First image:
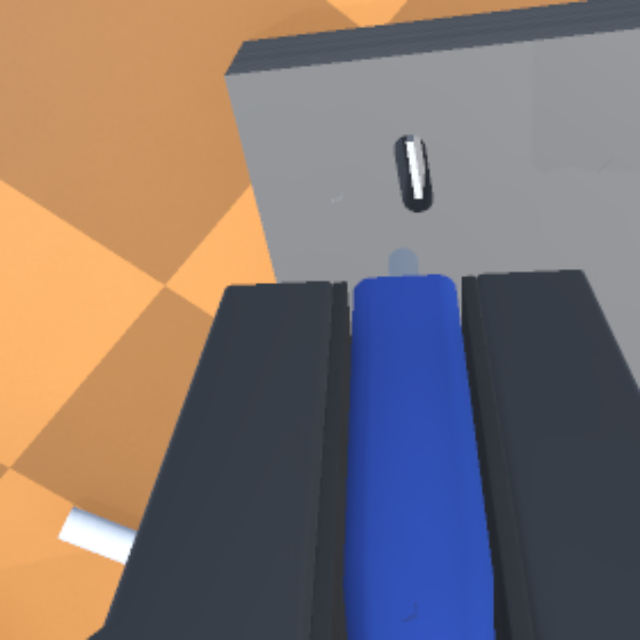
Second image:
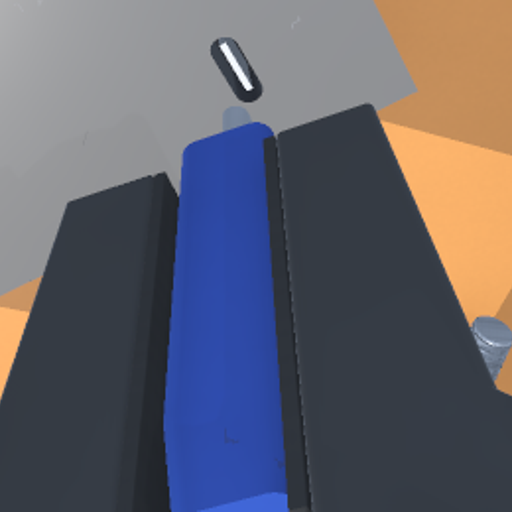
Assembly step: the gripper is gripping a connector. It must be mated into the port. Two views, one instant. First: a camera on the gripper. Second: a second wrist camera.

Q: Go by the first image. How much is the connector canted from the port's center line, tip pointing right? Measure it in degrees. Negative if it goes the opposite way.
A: -5
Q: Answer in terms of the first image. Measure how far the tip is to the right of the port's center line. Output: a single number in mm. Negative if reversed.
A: +0.3
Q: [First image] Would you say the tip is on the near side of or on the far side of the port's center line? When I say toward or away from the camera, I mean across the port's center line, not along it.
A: far side
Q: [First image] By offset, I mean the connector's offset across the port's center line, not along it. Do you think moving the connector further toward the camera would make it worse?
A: No
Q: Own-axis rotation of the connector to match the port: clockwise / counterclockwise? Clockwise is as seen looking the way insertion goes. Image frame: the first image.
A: counterclockwise
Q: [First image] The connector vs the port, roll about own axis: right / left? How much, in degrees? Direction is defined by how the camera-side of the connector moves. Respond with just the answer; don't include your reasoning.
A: 6 degrees right
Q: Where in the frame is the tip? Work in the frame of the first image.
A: (404, 286)
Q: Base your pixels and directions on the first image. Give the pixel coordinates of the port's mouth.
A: (413, 174)
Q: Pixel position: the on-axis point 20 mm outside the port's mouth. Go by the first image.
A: (400, 293)
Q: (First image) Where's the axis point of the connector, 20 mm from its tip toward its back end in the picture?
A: (412, 459)
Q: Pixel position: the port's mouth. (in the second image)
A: (236, 70)
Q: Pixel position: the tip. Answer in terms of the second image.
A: (247, 140)
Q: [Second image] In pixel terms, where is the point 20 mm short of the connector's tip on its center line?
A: (253, 296)
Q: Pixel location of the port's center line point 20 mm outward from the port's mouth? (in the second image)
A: (257, 172)
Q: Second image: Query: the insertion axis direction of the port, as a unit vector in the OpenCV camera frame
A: [-0.09, -0.43, 0.90]
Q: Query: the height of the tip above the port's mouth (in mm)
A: 16.9
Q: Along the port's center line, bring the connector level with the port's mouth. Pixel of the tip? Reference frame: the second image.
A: (231, 58)
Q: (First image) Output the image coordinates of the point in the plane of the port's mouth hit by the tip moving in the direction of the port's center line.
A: (414, 188)
